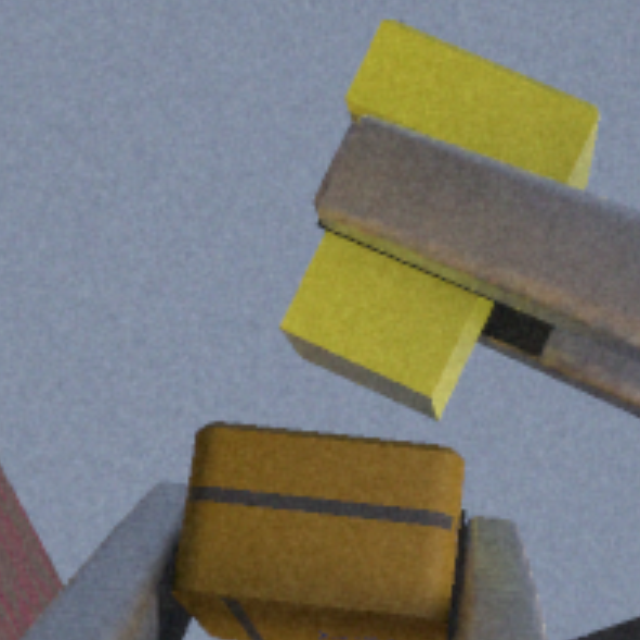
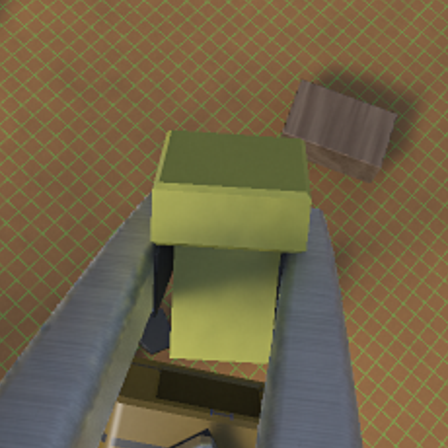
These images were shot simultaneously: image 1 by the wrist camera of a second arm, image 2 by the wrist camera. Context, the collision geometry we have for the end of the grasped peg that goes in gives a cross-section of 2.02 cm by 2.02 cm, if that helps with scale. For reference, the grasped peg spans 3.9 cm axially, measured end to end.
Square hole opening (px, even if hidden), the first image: (337, 475)
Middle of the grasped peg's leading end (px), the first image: (362, 376)
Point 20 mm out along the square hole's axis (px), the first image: (356, 323)
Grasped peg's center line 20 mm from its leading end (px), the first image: (430, 234)
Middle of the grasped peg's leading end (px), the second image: (223, 332)
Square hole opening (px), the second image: (210, 390)
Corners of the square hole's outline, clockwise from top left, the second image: (161, 366), (258, 385), (264, 418), (156, 397)
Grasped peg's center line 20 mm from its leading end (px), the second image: (228, 247)
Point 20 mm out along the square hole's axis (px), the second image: (231, 298)
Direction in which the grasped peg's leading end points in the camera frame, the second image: [-0.08, 0.92, 0.40]
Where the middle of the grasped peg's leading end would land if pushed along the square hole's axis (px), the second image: (209, 392)
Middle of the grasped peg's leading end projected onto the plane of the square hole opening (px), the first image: (349, 476)
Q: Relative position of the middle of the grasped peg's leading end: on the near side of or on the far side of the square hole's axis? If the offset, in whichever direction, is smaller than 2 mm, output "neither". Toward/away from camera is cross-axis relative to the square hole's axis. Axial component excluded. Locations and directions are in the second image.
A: neither
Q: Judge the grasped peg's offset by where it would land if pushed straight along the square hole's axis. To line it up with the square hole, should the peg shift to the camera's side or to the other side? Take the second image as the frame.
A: the other side
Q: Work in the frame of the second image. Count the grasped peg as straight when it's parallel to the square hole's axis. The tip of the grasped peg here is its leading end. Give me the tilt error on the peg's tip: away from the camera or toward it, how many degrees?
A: Away from the camera, 20°
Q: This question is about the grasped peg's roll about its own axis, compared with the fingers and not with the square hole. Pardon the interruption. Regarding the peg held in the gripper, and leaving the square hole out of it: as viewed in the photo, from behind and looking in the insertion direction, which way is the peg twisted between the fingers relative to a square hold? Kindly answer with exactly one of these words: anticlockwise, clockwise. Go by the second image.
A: anticlockwise
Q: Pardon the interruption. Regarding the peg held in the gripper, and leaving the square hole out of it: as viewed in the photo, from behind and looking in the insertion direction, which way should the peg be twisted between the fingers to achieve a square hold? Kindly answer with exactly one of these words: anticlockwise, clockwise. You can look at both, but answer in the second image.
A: clockwise
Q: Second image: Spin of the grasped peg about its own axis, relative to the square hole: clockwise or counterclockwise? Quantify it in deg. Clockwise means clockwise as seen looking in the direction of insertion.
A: 0°
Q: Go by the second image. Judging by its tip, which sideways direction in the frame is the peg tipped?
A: Right
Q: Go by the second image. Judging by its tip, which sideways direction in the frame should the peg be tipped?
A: Left
